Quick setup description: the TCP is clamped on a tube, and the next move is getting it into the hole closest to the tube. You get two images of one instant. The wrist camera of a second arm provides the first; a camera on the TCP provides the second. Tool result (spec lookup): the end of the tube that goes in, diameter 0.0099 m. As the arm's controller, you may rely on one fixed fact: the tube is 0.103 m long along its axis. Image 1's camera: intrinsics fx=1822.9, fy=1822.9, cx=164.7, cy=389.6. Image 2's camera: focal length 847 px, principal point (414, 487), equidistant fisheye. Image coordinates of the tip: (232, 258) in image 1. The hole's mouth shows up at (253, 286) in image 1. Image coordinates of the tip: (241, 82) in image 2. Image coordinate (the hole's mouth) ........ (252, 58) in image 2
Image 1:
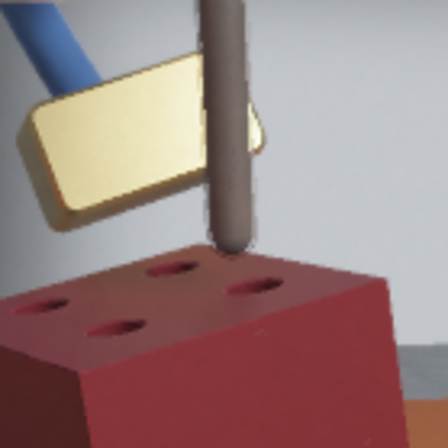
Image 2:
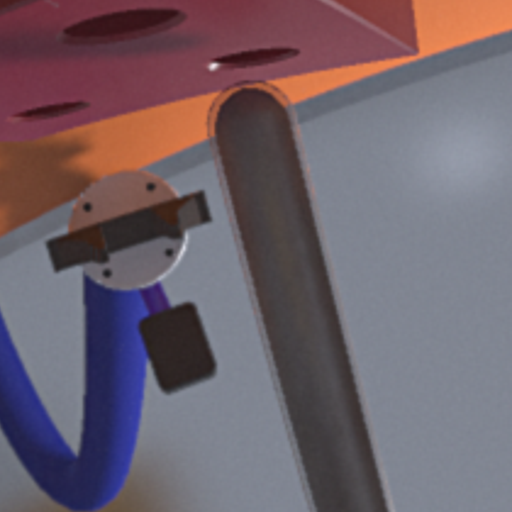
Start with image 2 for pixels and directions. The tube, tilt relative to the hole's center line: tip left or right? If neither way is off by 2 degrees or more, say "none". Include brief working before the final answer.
Tip at (241, 82)
50 mm back along its center line: (349, 499)
If it were straight, that would be at (306, 507)
The difference has a component of 43.3 px right
At about 8.33 px/mm, that's 43.3 / 8.33 = 5.2 mm
Its tail end leans asin(5.2 / 50) = 6° that way, so its tip points left
=> Left
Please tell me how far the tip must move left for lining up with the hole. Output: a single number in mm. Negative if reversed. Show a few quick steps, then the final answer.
Tip at (241, 82), hole at (252, 58)
Gap along the axis ≈ 4.1 mm
Pushed straight in, it lands at (236, 47)
Its miss has a component of 14.1 px left
Scale that way ≈ 8.75 px/mm
Offset = 14.1 / 8.75 = 1.6 mm
=> -1.6
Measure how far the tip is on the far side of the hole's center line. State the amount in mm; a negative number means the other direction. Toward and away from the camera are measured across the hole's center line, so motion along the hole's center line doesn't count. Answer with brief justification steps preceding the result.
Image 2: tip at (241, 82), hole at (252, 58)
Image 1: tip at (232, 258), hole at (253, 286)
Let g be the gap along the axis, d the offset away from image 2's camera, and s the offset to the right in image 2
s ≈ -1.6 mm
In image 2 it looks 2.5 mm out along the axis: 0.98 g + 0.18 d = 2.5
In image 1 it looks 5.9 mm out along the axis: 0.97 g - 0.23 d + 0.04 s = 5.9
Solving: g = 4.1 mm, d = -8.5 mm
=> -8.5
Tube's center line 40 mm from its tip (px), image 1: (223, 47)
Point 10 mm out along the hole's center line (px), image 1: (245, 234)
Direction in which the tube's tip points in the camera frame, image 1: [0.05, 0.96, 0.26]
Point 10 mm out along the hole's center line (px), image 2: (262, 138)
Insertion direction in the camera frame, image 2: [-0.12, -0.93, -0.34]
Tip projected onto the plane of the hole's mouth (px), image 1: (236, 278)
